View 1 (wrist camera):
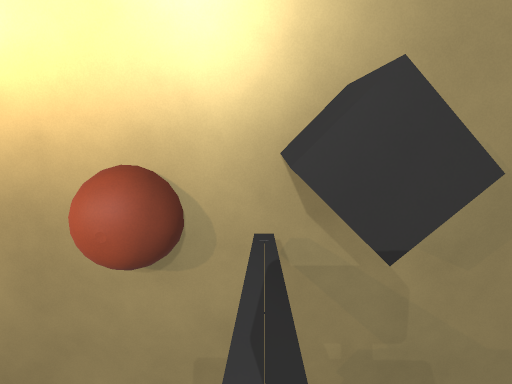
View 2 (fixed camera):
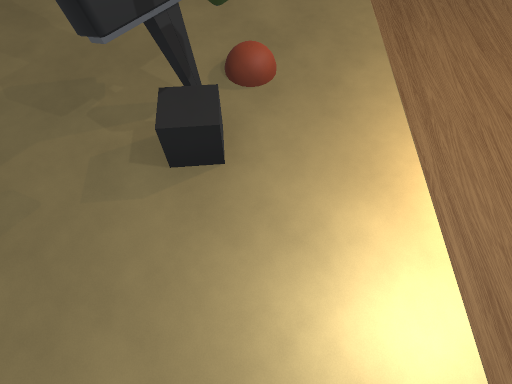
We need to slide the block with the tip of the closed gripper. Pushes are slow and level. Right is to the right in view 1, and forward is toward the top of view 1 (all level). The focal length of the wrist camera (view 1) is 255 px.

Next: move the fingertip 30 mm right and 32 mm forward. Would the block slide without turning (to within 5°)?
Yes

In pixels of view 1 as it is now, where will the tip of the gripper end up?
(330, 178)
